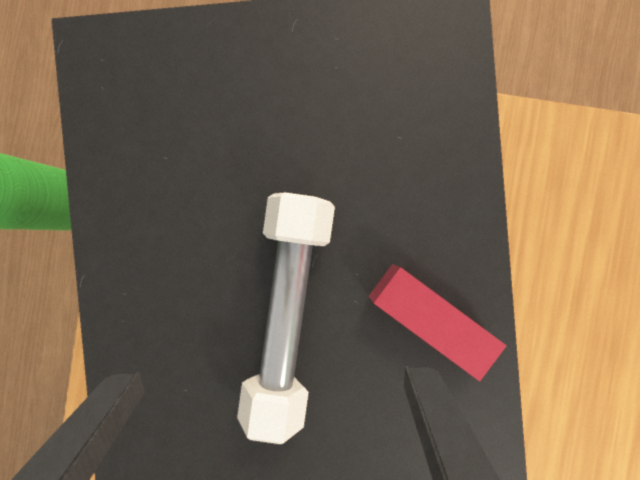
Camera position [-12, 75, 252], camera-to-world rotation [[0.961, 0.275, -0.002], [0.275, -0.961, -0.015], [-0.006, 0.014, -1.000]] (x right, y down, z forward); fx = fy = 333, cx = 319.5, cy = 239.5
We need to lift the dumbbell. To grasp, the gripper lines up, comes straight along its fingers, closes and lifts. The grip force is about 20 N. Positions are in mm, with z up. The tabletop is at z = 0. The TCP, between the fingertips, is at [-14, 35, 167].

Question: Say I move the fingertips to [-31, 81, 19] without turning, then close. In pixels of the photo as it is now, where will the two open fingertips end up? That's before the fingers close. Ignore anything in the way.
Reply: [249, 220] and [346, 218]

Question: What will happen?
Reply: It swings in the fingers, since they grip too far from its center of mass.
